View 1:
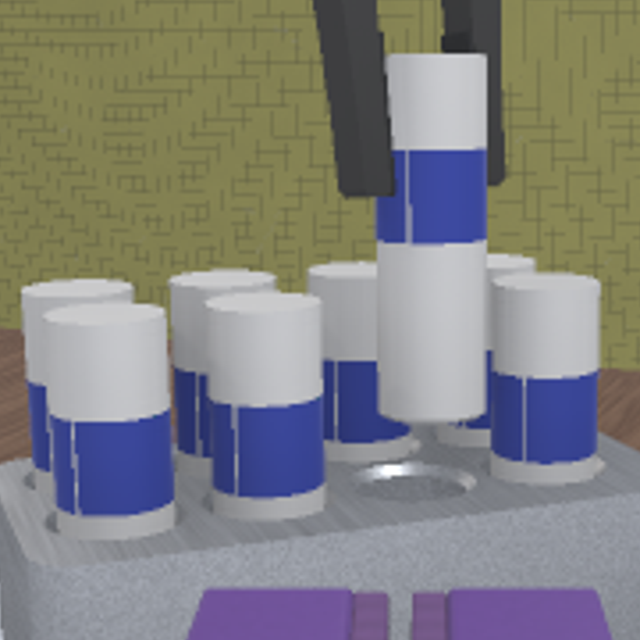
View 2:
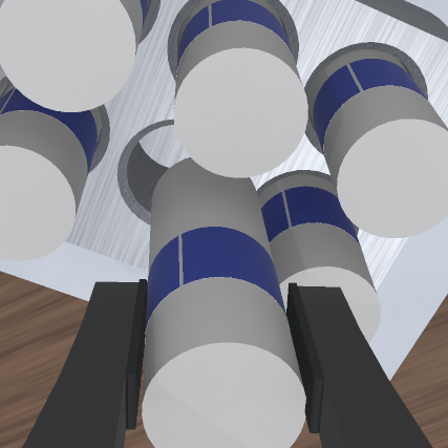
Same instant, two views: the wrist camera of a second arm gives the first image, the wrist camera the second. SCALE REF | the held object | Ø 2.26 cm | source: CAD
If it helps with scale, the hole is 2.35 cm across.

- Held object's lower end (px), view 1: (432, 414)
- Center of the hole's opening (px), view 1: (411, 481)
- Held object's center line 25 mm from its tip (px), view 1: (431, 295)
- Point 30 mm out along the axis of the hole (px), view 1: (410, 340)
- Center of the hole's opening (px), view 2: (178, 177)
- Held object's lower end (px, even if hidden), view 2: (204, 204)
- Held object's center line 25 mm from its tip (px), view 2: (209, 256)
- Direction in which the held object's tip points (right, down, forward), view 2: [-0.03, -0.48, 0.88]
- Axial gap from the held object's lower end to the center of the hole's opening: 13.5 mm
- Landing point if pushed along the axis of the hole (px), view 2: (204, 178)
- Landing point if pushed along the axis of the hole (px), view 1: (432, 476)
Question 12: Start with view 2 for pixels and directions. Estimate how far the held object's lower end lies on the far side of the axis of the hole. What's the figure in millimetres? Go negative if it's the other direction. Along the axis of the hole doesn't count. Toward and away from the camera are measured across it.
0.1
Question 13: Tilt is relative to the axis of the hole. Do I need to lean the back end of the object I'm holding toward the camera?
No.
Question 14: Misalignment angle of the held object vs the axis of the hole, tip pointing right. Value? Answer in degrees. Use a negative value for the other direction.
-2
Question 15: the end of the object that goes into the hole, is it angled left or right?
left
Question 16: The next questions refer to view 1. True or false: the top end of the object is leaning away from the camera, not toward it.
True
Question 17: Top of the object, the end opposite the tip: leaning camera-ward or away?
Away
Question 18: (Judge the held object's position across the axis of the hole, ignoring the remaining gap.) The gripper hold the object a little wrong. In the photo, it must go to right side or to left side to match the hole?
Left side
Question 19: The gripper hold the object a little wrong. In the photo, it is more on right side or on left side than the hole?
Right side
